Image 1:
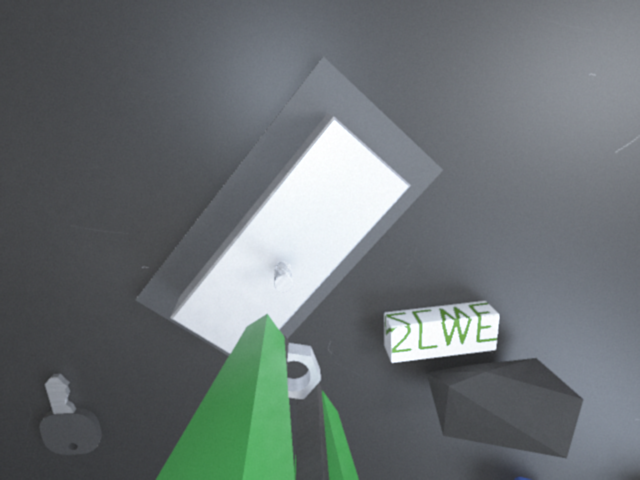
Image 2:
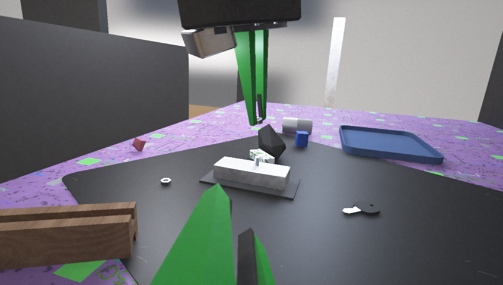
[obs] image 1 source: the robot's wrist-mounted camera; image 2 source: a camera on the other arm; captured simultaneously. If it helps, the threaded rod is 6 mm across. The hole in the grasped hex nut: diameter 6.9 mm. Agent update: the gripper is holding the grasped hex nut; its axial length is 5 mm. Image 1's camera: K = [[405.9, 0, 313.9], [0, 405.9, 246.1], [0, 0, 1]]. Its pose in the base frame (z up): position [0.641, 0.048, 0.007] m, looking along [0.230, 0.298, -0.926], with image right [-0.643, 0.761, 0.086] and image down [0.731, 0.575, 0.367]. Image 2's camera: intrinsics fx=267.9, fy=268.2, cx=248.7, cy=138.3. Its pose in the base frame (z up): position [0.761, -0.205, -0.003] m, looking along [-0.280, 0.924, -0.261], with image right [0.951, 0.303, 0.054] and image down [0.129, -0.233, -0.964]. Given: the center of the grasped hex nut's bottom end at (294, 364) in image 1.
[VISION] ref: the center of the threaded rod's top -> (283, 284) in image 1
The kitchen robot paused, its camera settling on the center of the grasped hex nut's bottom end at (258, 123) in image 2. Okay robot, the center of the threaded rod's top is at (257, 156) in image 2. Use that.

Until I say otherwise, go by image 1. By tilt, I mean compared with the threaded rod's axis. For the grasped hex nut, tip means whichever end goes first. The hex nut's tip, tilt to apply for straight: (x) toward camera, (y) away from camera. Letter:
x
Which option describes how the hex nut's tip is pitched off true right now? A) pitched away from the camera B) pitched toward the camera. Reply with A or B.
A
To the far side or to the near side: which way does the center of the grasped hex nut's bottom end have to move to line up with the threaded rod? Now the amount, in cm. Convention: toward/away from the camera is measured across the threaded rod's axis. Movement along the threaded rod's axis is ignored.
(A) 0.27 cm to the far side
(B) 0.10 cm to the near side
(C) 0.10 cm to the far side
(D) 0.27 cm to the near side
C
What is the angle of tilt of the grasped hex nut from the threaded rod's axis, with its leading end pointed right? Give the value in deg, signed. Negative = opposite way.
3
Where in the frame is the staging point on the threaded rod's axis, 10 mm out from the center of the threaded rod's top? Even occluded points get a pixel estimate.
(284, 300)
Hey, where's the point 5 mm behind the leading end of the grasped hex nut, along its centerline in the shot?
(293, 376)
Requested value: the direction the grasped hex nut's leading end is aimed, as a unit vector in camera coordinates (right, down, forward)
[-0.03, -0.19, 0.98]
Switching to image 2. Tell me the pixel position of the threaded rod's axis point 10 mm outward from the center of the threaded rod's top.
(257, 148)
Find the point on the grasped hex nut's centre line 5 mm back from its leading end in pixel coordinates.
(257, 119)
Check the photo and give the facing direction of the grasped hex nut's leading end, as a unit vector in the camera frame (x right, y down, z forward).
[0.09, 0.92, 0.37]
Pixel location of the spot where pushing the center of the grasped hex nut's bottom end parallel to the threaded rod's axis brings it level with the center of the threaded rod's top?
(255, 156)
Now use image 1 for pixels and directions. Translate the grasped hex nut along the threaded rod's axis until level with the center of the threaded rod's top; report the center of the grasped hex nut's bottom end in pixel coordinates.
(289, 281)
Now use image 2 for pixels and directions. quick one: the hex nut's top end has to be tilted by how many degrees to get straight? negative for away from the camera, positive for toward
-7°
